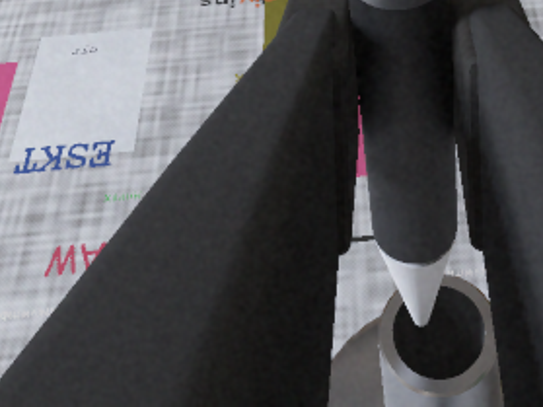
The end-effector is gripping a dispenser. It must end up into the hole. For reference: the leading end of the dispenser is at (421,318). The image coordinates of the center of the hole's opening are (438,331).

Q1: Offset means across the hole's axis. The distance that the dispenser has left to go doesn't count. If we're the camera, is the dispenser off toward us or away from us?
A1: away from us
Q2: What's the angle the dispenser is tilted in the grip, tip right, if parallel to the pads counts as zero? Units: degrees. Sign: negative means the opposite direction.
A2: 1
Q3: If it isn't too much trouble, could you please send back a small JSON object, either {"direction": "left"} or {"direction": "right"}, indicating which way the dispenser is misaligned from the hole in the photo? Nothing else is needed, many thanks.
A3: {"direction": "left"}
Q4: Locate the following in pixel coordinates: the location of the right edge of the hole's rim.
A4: (484,328)
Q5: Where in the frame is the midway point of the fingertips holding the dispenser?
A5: (404,62)
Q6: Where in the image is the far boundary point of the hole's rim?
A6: (435,285)
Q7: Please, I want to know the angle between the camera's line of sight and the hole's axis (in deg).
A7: 28°
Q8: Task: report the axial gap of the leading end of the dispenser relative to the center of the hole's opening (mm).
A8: 1.8 mm
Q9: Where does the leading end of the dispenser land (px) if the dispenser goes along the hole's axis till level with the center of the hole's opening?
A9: (421,325)
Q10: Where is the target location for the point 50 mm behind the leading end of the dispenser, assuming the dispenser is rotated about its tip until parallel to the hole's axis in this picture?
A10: (406,89)
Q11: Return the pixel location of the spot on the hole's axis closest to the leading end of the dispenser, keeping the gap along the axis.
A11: (438,324)
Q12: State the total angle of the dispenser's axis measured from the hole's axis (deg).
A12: 0°
